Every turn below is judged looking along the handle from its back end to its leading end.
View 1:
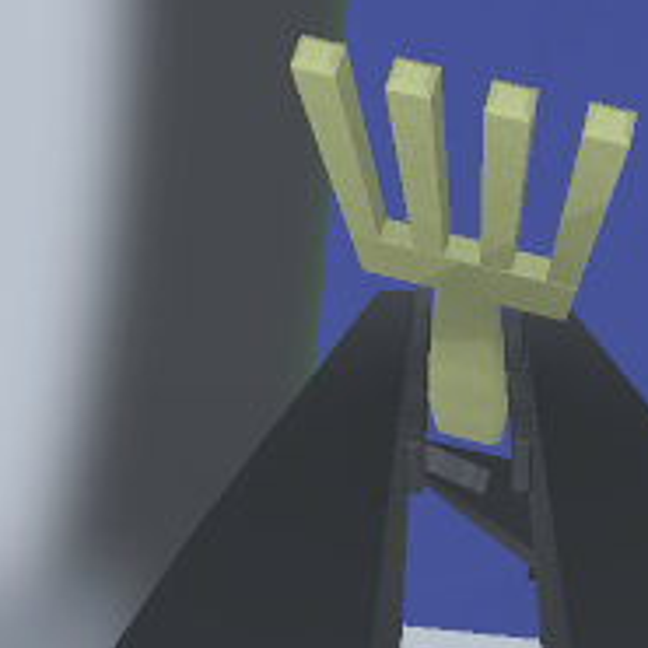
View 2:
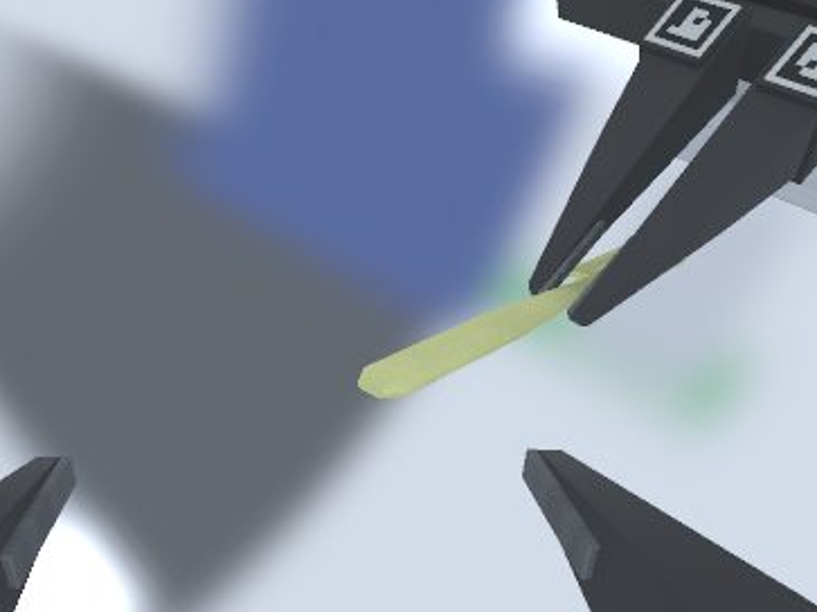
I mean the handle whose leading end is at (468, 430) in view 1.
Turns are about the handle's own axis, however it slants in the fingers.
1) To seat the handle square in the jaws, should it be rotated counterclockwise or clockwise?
Counterclockwise

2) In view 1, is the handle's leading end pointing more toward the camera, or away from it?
Away
